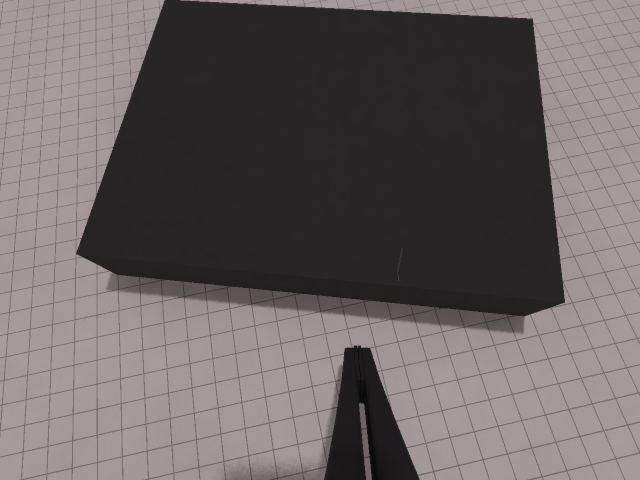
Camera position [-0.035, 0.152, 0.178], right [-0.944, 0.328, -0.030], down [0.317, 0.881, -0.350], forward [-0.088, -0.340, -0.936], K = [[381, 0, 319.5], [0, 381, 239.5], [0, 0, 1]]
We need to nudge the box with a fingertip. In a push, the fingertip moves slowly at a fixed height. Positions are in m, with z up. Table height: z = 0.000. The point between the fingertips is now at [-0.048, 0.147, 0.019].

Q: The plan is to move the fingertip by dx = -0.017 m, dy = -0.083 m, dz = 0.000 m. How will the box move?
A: It slides along with almost no turn.

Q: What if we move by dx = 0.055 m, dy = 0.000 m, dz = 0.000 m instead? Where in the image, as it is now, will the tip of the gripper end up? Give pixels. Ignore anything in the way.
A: [224, 405]

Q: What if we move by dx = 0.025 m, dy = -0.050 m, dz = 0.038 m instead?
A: [242, 230]

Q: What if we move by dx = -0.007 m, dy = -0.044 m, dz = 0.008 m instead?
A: [336, 246]
